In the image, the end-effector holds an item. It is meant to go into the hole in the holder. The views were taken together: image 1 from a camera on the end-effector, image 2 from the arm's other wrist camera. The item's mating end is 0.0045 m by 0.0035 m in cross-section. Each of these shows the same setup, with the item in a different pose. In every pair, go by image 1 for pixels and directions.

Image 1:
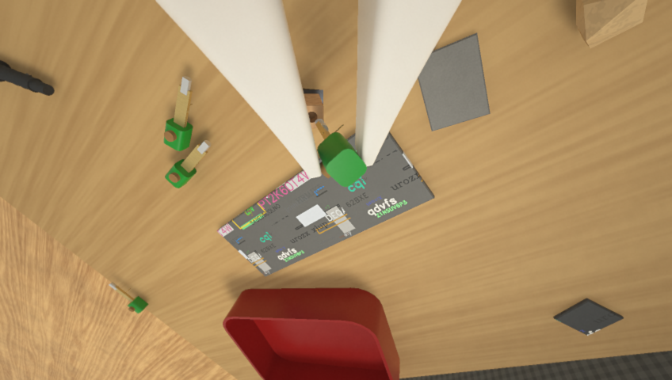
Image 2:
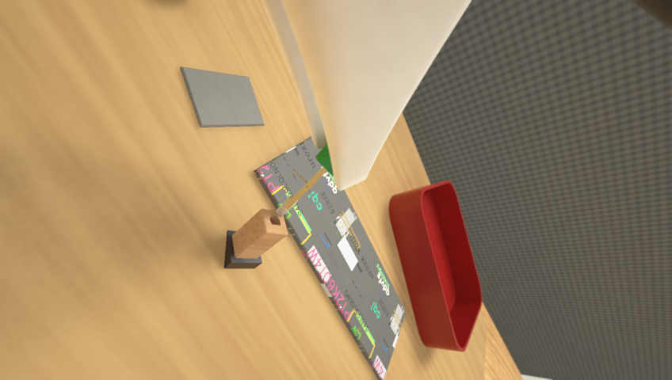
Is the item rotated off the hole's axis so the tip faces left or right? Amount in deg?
6° left

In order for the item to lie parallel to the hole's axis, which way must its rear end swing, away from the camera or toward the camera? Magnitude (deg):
3° toward

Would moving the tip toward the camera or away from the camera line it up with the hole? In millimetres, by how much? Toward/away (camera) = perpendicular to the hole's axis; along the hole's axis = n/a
3 mm toward
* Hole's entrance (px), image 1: (311, 117)
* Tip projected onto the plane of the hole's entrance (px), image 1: (319, 122)
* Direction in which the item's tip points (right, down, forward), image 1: [-0.25, -0.55, 0.80]
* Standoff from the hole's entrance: 1 mm

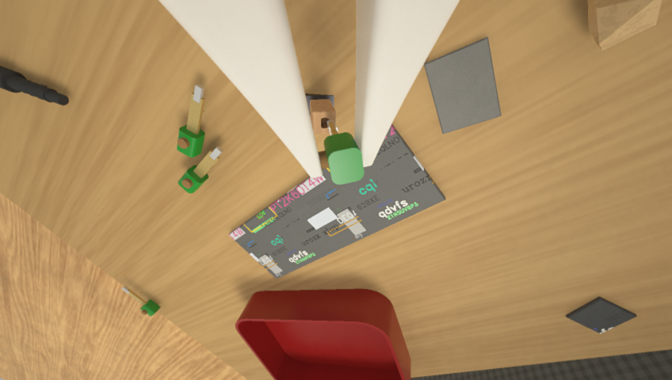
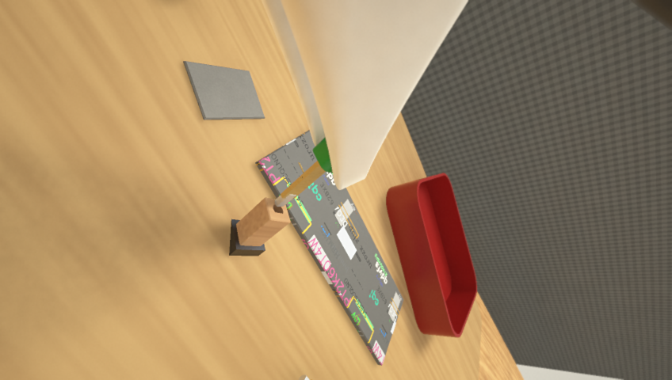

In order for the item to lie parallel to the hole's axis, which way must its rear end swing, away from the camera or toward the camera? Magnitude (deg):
0°

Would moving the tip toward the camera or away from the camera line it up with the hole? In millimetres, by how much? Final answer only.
1 mm toward
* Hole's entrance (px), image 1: (324, 123)
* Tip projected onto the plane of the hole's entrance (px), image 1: (330, 124)
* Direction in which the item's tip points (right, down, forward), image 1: [-0.13, -0.53, 0.84]
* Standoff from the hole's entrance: 1 mm

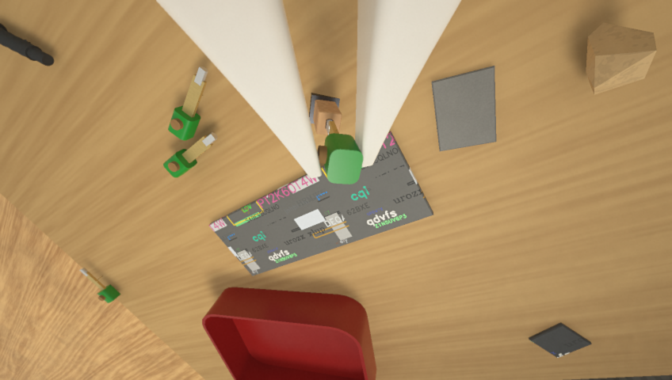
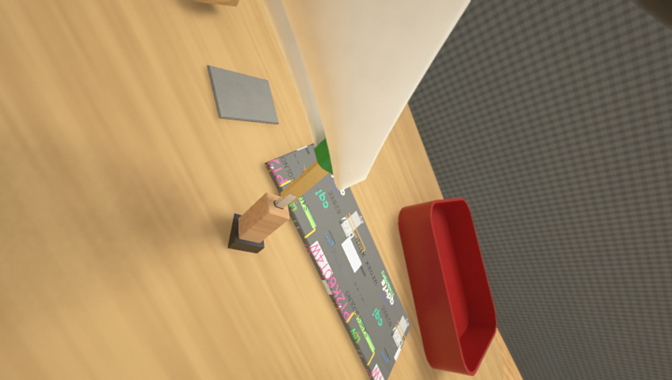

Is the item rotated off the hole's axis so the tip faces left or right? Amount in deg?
0°

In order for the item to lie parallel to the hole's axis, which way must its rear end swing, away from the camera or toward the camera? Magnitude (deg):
0°

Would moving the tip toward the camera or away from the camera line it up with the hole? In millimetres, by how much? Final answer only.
0 mm
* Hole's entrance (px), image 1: (329, 124)
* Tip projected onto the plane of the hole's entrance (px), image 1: (329, 124)
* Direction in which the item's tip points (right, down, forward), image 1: [-0.13, -0.54, 0.83]
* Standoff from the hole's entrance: 0 mm

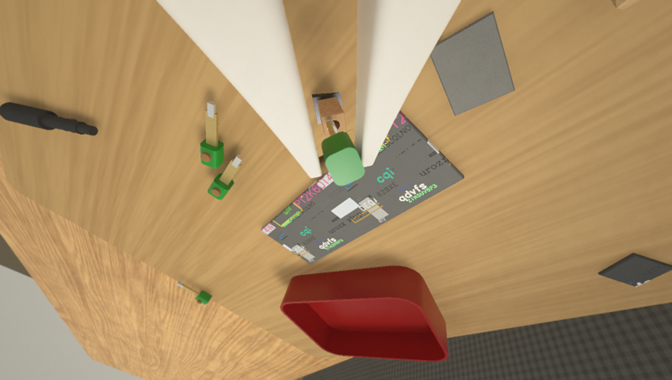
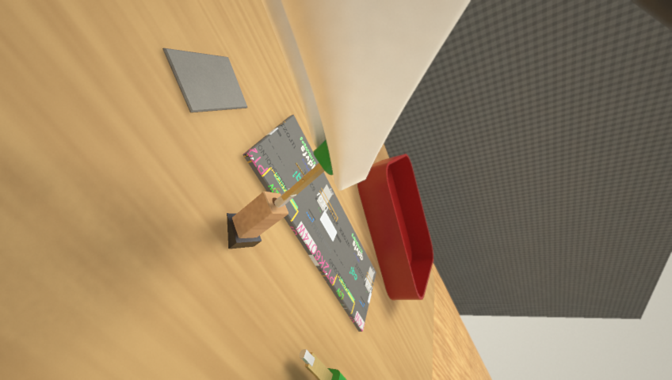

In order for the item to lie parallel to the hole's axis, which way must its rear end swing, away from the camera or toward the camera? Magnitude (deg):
5° away

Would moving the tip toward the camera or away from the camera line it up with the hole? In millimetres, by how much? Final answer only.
2 mm away
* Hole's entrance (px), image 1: (334, 125)
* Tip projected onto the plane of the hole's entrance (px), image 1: (328, 122)
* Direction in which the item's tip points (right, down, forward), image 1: [-0.13, -0.54, 0.83]
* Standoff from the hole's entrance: 2 mm

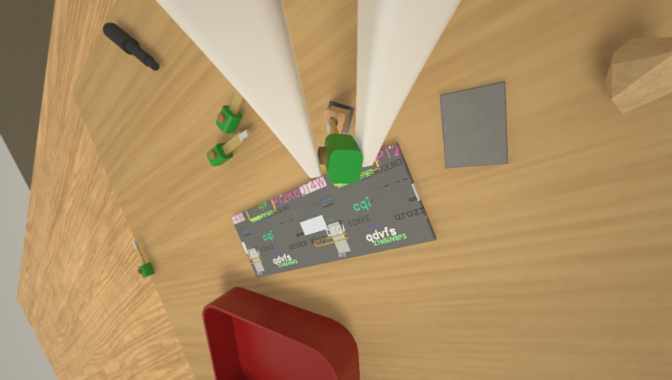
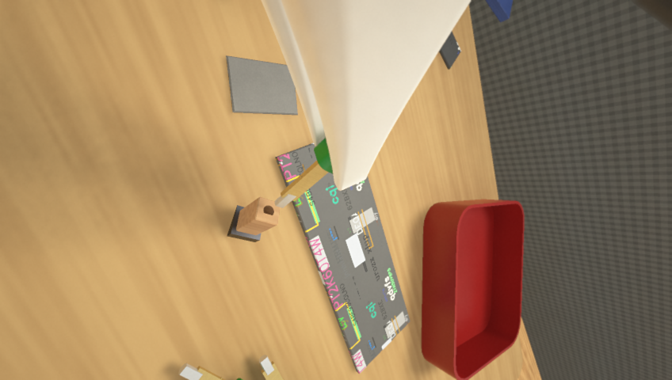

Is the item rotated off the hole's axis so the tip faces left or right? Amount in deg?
17° left

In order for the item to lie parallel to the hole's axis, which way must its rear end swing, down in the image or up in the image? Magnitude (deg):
11° up

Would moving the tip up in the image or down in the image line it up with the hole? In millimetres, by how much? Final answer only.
0 mm
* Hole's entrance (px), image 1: (332, 122)
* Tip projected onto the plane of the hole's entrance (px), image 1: (332, 121)
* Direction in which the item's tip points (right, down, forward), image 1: [-0.13, -0.54, 0.83]
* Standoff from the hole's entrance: 9 mm
